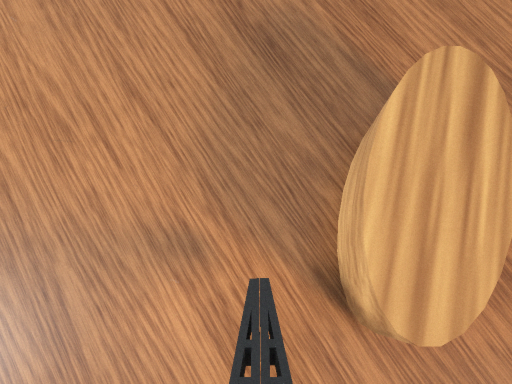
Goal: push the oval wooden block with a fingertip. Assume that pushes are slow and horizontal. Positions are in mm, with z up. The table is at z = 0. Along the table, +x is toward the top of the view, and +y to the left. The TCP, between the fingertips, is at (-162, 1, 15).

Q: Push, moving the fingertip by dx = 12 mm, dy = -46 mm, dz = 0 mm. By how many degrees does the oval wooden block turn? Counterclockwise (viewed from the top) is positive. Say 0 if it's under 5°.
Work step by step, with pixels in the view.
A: The push goes from (259, 286) to (379, 254).
In the view, it goes mostly right.
The center of mass is at (416, 192). Projected to the push's height, it's at (412, 195).
The push's line passes below the center of mass.
Pushing right, below the center of mass, turns it counterclockwise.
Answer: 11
